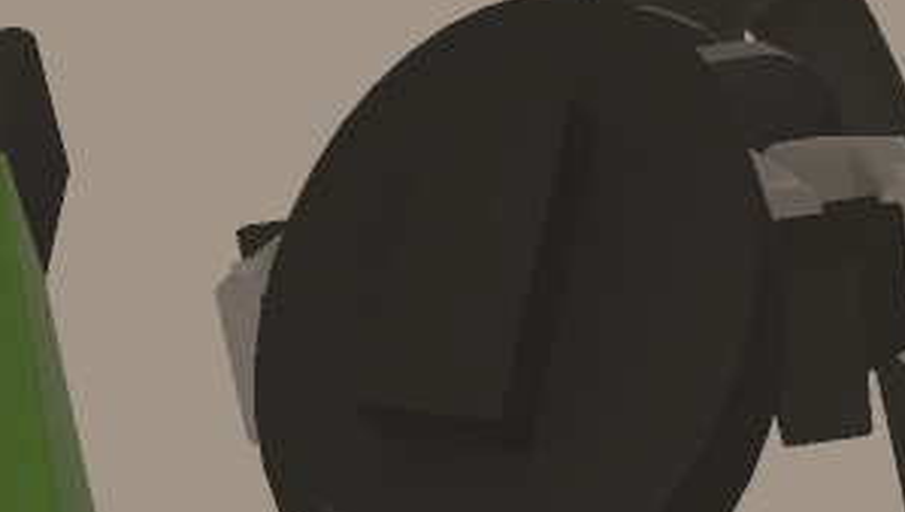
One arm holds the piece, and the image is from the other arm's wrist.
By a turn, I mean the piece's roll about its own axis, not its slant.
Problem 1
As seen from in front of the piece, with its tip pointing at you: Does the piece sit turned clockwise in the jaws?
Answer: yes
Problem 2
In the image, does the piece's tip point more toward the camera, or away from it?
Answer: toward
